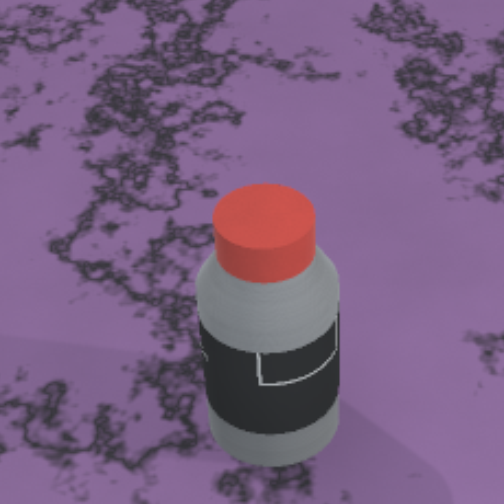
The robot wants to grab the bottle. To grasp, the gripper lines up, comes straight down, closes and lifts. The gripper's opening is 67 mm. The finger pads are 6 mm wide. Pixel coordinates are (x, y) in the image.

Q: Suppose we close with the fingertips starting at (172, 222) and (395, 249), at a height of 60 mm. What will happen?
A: It slips out as the fingers close.
